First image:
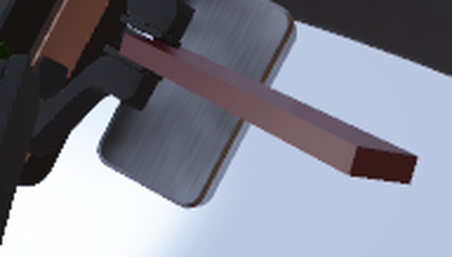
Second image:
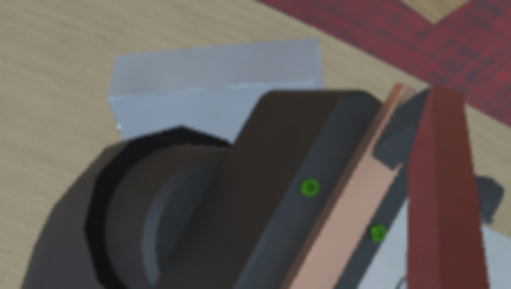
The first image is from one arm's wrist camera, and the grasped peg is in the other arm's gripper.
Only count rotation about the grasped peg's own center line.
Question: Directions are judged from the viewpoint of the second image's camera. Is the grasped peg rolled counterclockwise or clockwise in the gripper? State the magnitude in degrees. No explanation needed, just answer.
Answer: 15 deg clockwise

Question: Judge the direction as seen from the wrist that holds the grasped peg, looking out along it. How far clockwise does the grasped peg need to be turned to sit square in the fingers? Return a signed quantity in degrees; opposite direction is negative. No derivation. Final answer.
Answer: -15

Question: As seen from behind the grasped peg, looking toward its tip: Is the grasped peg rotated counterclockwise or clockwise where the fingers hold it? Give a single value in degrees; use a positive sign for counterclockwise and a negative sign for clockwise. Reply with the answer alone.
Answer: -15

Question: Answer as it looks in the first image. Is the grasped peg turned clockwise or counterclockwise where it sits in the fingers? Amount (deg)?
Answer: 15 deg counterclockwise
